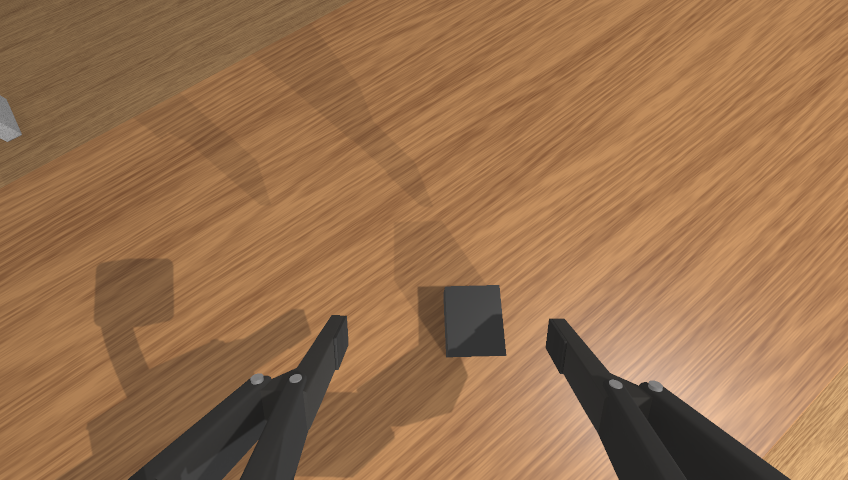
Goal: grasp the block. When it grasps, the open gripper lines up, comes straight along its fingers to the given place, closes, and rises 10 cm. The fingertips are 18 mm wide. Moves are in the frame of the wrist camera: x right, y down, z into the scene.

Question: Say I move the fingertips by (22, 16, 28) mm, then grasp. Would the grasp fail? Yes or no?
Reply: No

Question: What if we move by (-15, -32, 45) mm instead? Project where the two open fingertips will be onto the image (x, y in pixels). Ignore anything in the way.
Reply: (340, 266) and (501, 268)

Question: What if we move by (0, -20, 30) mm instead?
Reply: (358, 286) and (530, 288)

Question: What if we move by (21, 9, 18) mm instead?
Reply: (390, 337) and (571, 340)

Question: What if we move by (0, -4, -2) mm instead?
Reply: (347, 323) and (548, 326)
